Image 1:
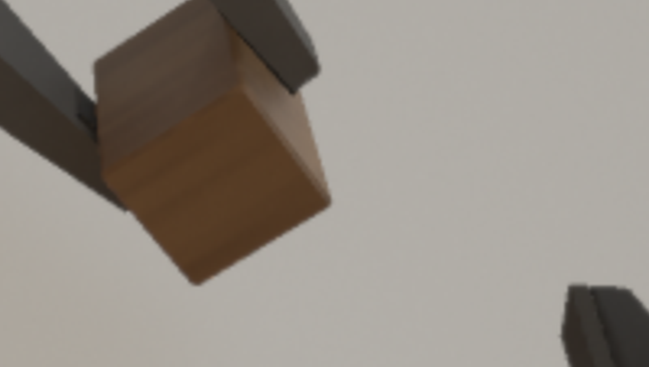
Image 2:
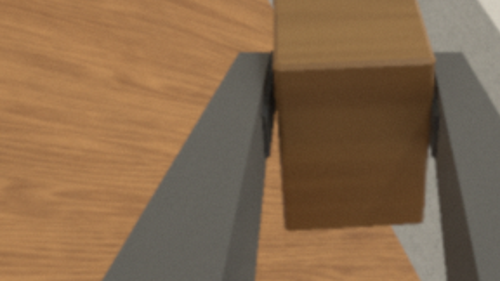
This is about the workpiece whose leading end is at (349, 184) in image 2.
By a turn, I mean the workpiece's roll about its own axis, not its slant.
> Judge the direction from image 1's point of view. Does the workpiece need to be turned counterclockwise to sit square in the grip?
yes

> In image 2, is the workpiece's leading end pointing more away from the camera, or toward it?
away

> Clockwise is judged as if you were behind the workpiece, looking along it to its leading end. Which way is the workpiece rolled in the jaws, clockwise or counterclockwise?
counterclockwise

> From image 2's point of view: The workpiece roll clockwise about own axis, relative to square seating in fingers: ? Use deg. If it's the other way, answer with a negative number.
-5
